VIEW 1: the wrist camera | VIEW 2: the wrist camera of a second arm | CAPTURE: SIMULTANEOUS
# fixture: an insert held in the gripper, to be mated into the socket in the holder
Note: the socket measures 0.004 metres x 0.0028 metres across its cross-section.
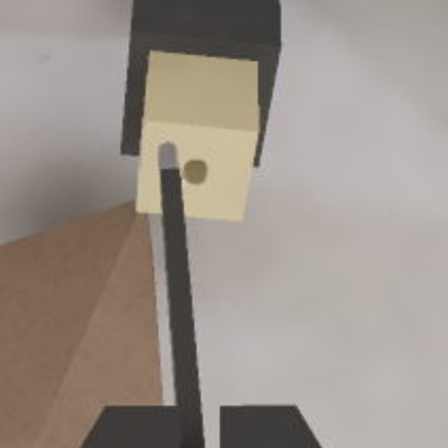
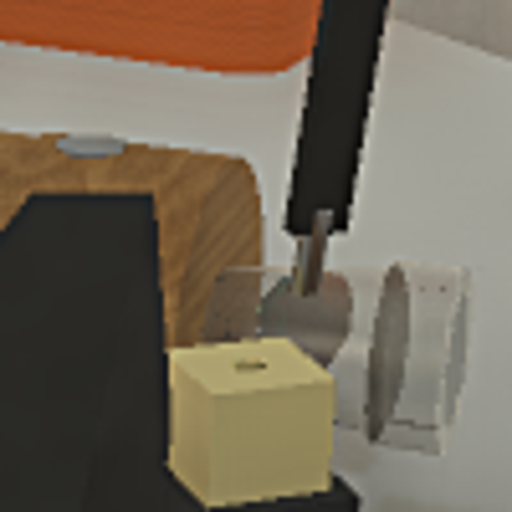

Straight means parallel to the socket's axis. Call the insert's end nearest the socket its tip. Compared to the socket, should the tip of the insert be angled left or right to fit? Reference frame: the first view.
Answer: Right.

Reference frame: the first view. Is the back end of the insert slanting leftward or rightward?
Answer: It slants rightward.

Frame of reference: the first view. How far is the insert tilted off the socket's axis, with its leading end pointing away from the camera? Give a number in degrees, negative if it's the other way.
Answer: 4

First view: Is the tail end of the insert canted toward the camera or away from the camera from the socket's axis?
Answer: Toward

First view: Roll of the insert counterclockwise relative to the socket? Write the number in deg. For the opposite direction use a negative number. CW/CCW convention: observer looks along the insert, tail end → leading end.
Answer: 6

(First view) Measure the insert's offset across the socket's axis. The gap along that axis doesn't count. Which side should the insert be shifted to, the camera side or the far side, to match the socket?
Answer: The far side, 8.2 mm.
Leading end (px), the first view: (167, 154)
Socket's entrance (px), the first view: (195, 172)
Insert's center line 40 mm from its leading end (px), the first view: (188, 420)
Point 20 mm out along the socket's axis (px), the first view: (191, 295)
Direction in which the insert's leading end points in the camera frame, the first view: [-0.06, -0.72, 0.69]
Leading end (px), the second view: (304, 291)
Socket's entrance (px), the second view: (249, 365)
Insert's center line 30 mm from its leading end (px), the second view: (350, 29)
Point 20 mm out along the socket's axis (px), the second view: (259, 187)
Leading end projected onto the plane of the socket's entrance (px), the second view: (301, 344)
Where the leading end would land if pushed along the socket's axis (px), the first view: (169, 117)
